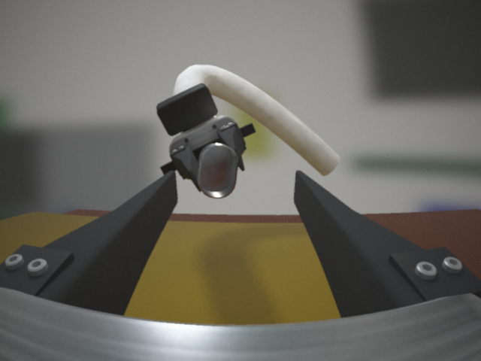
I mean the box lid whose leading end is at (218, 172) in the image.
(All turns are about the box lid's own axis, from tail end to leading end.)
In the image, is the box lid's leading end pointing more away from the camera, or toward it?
toward
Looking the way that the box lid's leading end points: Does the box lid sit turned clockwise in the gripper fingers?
no
